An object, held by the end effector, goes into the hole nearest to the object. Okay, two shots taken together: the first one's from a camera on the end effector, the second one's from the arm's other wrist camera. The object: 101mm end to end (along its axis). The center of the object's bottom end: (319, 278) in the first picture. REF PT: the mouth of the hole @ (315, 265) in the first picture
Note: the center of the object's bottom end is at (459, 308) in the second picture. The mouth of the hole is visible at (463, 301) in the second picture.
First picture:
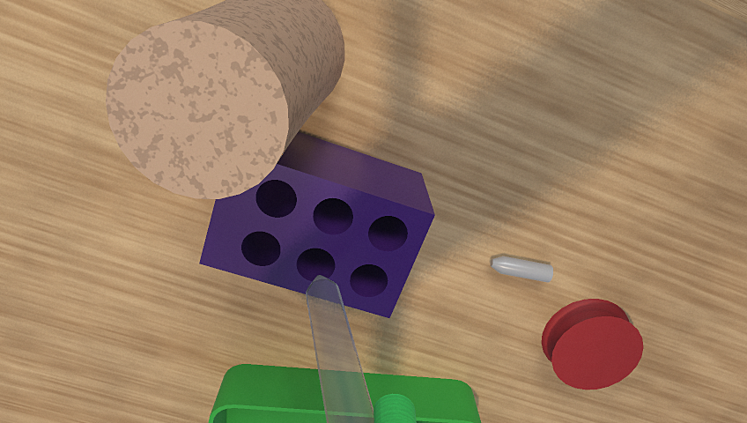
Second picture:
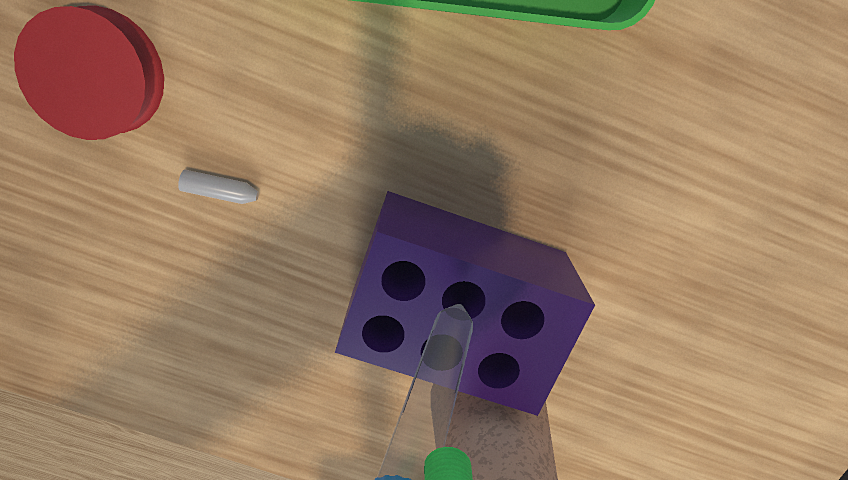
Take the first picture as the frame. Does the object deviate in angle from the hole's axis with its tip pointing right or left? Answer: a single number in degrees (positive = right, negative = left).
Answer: -10
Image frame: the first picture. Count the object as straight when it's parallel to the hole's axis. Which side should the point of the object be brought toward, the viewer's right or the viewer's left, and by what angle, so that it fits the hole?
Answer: The viewer's right, 10°
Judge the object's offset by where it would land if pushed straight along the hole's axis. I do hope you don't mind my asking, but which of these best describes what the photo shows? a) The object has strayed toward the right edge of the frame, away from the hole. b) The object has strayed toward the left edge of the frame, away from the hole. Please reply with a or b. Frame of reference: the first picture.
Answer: a
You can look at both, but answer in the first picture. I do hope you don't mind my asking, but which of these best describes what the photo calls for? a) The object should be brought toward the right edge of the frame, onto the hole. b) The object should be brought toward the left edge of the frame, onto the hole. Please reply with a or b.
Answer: b
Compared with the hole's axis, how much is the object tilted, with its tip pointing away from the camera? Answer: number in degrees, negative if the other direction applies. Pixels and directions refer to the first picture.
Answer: +3
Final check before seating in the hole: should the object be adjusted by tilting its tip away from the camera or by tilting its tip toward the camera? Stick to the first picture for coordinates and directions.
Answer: It should be adjusted by tilting its tip 3° toward the camera.
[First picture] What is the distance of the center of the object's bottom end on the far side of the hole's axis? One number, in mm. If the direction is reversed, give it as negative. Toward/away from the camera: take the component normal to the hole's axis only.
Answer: +1
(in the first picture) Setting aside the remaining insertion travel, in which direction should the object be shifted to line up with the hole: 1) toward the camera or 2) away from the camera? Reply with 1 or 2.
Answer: 1
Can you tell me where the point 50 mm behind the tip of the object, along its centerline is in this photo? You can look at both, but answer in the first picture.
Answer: (335, 350)
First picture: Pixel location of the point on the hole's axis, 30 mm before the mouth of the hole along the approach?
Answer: (309, 303)
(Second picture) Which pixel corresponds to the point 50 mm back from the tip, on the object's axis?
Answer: (434, 388)
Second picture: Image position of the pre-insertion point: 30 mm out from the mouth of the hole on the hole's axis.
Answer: (467, 341)
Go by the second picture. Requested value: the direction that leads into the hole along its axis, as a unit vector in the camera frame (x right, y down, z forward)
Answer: [0.02, -0.35, 0.94]
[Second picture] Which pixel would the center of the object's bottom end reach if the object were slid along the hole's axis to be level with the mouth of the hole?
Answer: (458, 297)
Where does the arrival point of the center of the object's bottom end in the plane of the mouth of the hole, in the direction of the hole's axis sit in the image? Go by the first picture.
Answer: (320, 268)
